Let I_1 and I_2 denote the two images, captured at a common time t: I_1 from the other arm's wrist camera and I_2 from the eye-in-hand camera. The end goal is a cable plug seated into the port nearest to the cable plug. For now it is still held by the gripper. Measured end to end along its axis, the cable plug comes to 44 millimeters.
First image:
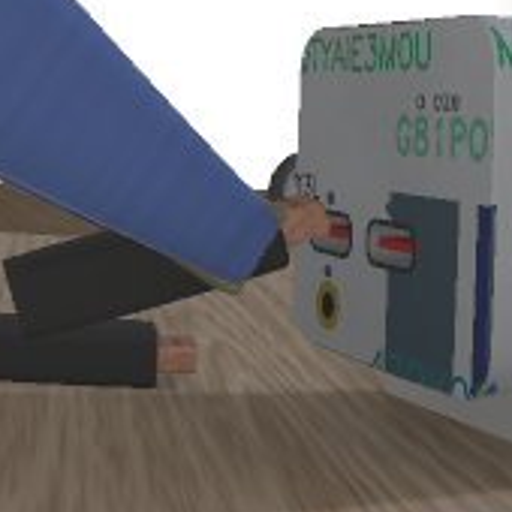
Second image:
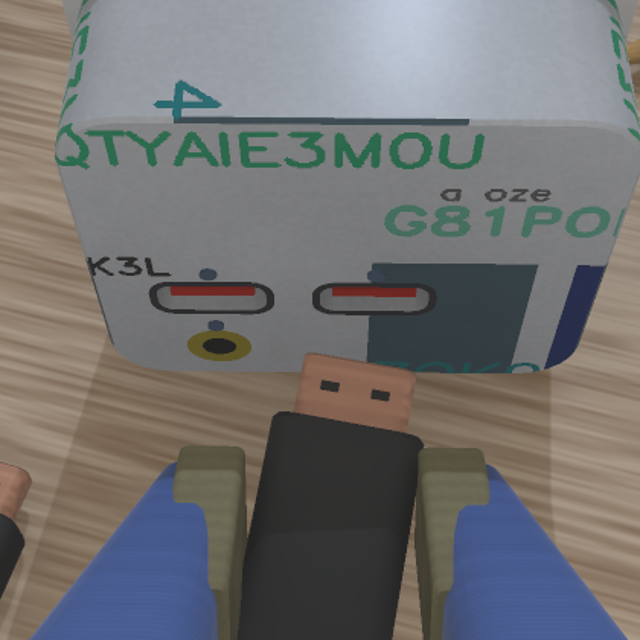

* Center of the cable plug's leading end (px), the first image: [316, 212]
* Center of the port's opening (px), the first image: [390, 245]
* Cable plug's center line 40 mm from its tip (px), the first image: [41, 291]
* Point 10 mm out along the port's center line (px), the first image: [328, 247]
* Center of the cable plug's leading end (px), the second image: [360, 364]
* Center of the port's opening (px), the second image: [374, 299]
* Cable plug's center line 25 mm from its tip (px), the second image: [317, 600]
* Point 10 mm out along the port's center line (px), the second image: [375, 375]
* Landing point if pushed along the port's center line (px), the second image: [360, 277]
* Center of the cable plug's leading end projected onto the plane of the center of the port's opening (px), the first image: [385, 211]
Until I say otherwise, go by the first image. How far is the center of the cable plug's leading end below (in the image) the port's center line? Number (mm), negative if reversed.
-5
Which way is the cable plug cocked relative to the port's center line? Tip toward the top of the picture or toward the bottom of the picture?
Up
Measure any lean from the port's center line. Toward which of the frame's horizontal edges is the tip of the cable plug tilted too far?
Toward the top edge
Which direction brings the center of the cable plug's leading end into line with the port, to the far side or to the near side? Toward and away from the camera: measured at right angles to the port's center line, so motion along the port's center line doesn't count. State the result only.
Near side
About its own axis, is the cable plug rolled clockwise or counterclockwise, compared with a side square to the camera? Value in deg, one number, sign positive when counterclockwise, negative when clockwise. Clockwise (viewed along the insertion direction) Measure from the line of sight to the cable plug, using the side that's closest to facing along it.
-11
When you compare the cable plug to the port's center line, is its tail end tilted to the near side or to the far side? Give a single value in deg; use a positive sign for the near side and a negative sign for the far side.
-13
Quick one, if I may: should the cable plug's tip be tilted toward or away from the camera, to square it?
Away
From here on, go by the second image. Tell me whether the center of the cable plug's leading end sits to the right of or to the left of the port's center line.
Left
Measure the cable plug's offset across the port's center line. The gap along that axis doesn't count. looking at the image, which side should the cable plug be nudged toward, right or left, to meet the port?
right
